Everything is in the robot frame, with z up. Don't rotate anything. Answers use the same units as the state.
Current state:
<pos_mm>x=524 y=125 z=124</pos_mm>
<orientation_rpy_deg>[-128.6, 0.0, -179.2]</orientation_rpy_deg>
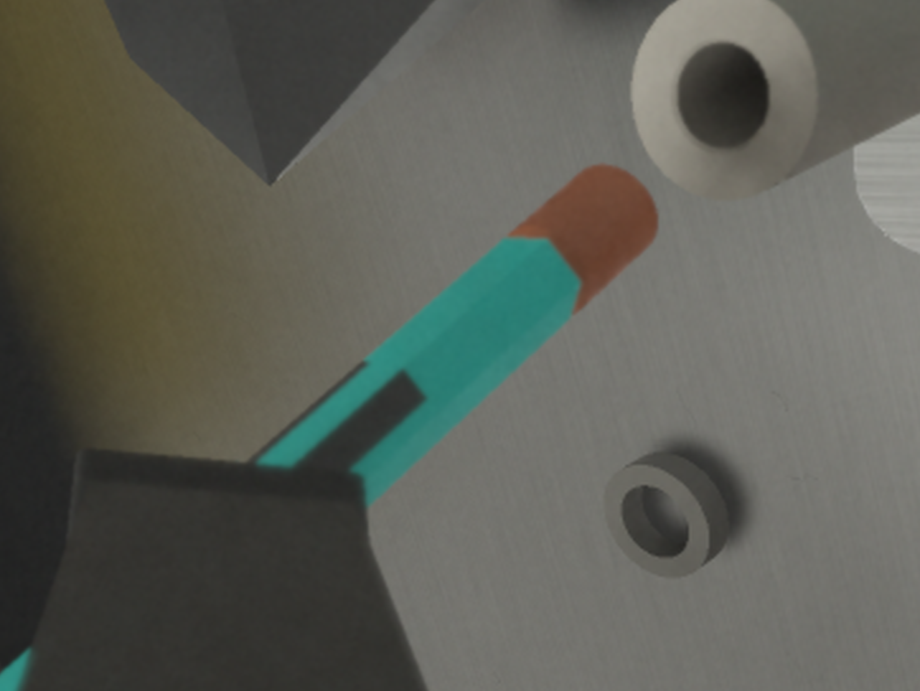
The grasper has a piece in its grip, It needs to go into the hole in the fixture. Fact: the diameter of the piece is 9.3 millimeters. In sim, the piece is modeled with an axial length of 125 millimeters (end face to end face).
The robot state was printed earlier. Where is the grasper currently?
x=524 y=125 z=124
